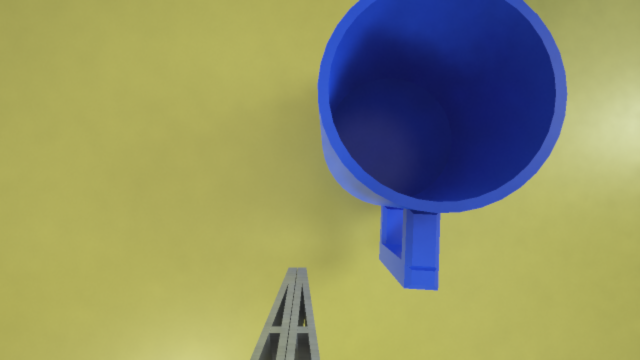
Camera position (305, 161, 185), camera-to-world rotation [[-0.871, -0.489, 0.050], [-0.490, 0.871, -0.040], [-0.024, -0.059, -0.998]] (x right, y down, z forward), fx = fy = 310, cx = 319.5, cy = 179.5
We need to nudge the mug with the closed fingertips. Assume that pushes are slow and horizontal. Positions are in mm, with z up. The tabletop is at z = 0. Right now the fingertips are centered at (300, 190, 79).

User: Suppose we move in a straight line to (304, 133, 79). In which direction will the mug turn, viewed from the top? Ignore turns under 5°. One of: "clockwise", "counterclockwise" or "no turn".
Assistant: clockwise

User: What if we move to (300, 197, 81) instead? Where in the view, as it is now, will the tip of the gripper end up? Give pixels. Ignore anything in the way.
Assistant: (288, 302)

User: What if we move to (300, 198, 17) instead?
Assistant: (302, 264)

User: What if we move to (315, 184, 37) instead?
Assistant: (285, 230)

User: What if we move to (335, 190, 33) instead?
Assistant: (245, 222)
